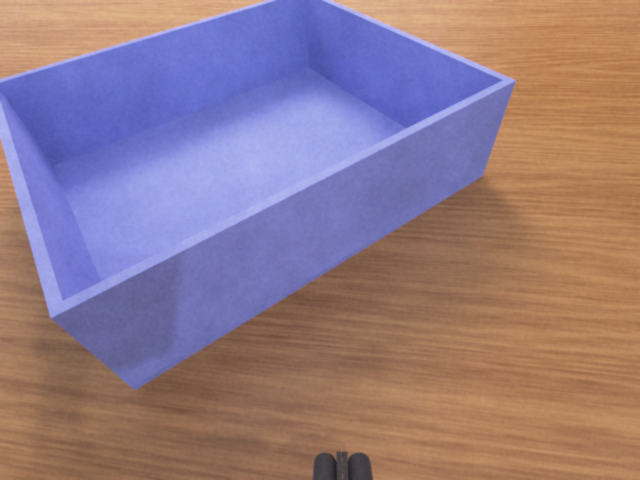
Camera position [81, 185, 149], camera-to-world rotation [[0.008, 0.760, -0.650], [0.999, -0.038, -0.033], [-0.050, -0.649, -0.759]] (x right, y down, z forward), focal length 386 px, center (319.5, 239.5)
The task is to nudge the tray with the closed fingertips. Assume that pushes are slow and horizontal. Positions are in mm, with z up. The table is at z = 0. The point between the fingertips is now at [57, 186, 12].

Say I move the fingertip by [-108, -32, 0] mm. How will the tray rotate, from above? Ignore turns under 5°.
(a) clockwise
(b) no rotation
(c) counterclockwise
b

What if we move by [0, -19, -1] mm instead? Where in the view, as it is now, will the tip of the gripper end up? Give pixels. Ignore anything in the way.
[283, 468]

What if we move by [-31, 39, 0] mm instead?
[445, 365]

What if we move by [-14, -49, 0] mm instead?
[195, 420]

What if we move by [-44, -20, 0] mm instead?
[284, 337]

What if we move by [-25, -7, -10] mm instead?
[321, 395]

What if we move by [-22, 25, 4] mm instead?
[412, 389]
